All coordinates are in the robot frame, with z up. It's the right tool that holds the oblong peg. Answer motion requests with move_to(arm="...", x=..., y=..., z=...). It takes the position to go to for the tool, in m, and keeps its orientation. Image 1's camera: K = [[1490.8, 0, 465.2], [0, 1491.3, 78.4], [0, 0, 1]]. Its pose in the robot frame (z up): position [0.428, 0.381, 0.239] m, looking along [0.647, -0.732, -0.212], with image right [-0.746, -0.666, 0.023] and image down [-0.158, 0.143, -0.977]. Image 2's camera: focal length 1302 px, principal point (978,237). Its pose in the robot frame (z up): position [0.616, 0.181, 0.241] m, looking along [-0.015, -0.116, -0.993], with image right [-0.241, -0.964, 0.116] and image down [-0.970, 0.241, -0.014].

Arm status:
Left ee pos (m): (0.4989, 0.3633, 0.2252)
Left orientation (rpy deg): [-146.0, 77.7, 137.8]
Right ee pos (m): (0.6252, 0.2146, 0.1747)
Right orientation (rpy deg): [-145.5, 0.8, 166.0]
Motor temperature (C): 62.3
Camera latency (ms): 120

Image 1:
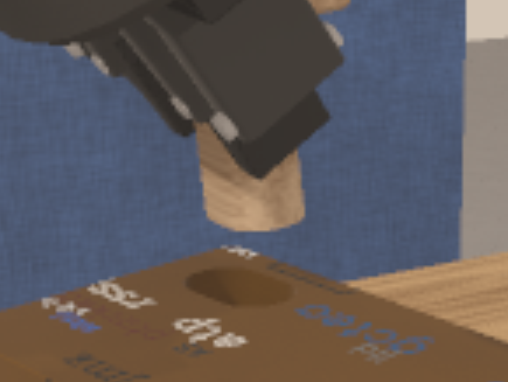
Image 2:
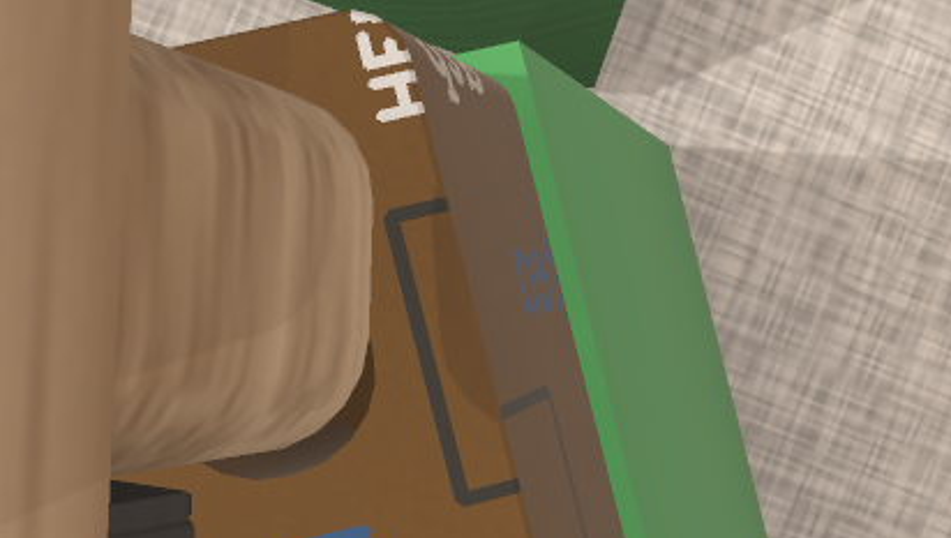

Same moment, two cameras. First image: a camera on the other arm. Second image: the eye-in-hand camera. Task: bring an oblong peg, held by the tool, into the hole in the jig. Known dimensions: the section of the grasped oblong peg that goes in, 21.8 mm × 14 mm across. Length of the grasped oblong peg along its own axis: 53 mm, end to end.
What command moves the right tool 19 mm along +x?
move_to(arm="right", x=0.6442, y=0.2146, z=0.1747)
